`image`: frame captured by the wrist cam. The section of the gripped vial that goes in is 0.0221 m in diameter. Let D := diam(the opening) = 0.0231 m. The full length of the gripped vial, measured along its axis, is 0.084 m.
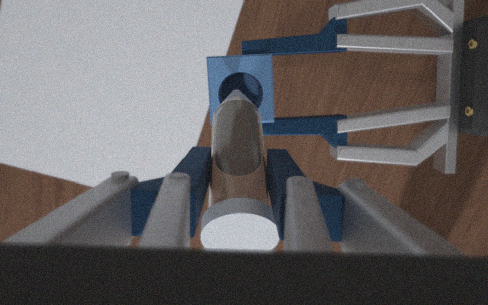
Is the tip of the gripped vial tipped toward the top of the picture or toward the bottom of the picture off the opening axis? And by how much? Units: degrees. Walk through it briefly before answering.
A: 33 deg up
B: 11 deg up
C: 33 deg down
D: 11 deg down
Tip at (236, 94)
50 mm back along its center line: (238, 166)
If it were straight, that would be at (236, 99)
The difference has a component of 69.9 px toward the bottom of the picture
At about 2.6 px/mm, that's 69.9 / 2.6 = 26.9 mm
Its back end leans asin(26.9 / 50) = 33° that way, so its tip points toward the top of the picture
=> A

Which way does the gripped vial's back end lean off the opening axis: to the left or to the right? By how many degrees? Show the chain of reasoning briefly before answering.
Tip at (236, 94)
50 mm back along its center line: (238, 166)
If it were straight, that would be at (236, 99)
The difference has a component of 1.8 px to the right
At about 2.62 px/mm, that's 1.8 / 2.62 = 0.7 mm
Its back end leans asin(0.7 / 50) = 1° that way, so its tip points to the left
=> 1 deg right

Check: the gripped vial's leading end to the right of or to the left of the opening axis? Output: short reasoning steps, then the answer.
Tip at (236, 94), opening at (240, 94)
Gap along the axis ≈ 7.4 mm
Pushed straight in, it lands at (236, 93)
Its miss has a component of 4.2 px to the left
Scale that way ≈ 1.96 px/mm
Offset = 4.2 / 1.96 = 2.1 mm
=> Left

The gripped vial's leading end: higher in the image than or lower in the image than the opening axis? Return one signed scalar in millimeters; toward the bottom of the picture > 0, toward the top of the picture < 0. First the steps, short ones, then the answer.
Tip at (236, 94), opening at (240, 94)
Gap along the axis ≈ 7.4 mm
Pushed straight in, it lands at (236, 93)
Its miss has a component of 0.8 px toward the top of the picture
Scale that way ≈ 1.98 px/mm
Offset = 0.8 / 1.98 = 0.4 mm
=> -0.4
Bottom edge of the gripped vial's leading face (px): (236, 99)
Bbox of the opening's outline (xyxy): [218, 71, 263, 117]
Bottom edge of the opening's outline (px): (240, 117)
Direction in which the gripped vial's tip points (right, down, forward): [-0.03, -0.68, 0.73]
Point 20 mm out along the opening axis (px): (241, 96)
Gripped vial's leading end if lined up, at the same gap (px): (240, 95)
